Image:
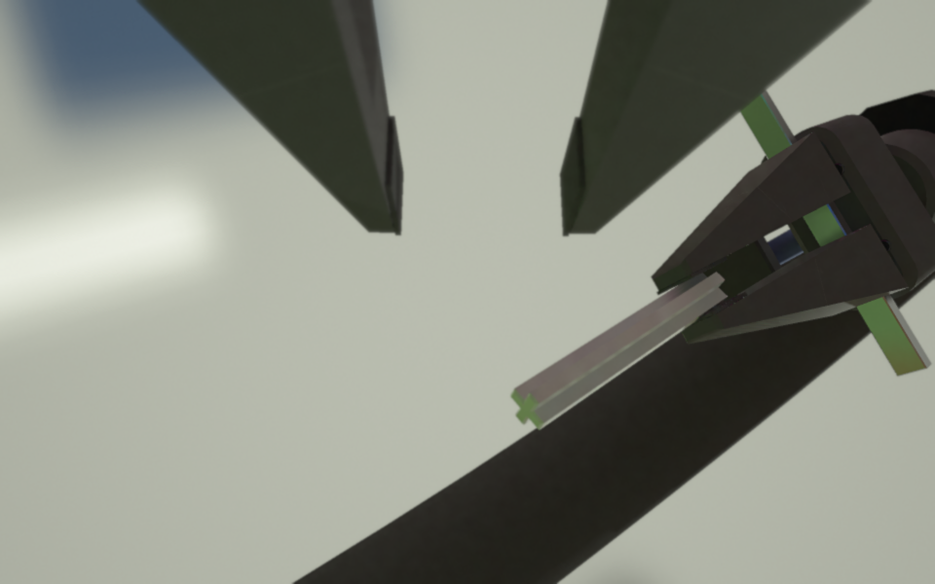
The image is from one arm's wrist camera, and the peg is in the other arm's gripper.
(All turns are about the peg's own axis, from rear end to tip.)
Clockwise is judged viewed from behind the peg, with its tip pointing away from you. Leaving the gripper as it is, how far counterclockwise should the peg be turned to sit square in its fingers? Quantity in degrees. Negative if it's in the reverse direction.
19
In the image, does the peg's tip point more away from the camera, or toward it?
toward
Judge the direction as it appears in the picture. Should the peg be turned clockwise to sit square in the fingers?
yes
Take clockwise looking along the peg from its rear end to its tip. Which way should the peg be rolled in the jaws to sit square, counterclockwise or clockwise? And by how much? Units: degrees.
counterclockwise, 19°
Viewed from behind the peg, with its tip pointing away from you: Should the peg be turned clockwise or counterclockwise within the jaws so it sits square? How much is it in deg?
counterclockwise, 19°
